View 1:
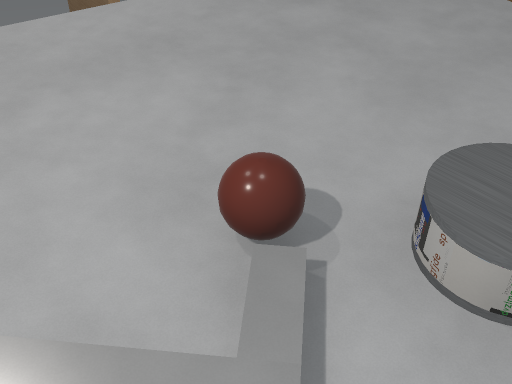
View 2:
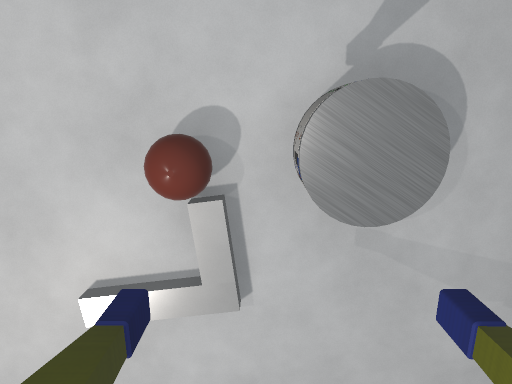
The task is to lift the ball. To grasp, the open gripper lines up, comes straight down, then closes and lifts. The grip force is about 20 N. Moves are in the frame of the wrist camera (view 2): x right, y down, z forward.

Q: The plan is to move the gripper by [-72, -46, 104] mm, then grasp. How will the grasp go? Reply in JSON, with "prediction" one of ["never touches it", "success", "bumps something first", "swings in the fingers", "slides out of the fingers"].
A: {"prediction": "success"}

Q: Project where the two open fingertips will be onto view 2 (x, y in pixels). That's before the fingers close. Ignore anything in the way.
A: [86, 171] and [224, 170]
